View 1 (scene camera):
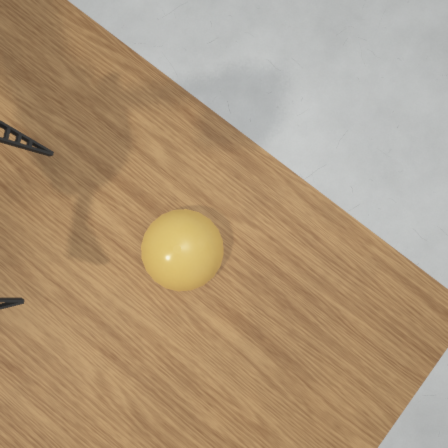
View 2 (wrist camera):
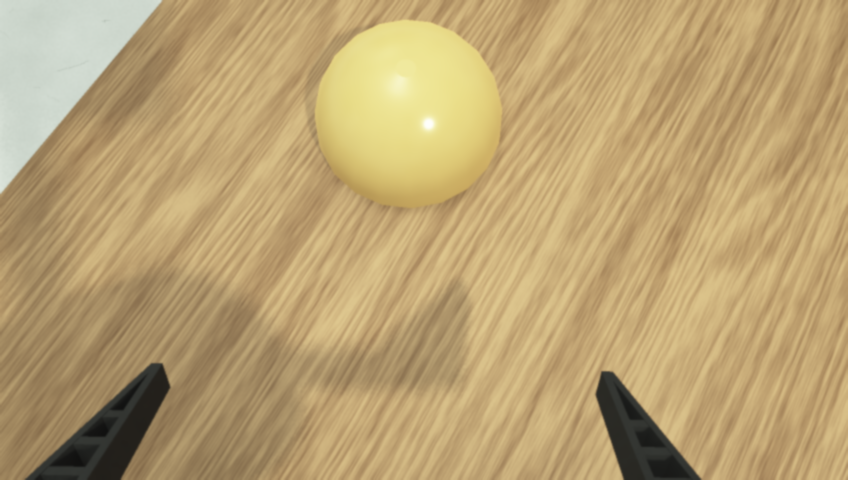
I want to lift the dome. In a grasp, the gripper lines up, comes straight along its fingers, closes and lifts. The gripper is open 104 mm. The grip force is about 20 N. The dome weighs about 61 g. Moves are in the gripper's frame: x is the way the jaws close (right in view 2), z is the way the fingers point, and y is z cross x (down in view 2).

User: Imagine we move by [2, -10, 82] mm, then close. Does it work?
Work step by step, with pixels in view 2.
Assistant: Open fingertips: [264, 190] and [547, 194]
Their height above the table: 8 mm
Way in: clear.
The fingers overlap it by 4 mm from their tips.
They meet a corner or a slope.
That's too steep for friction to hold.
Answer: No
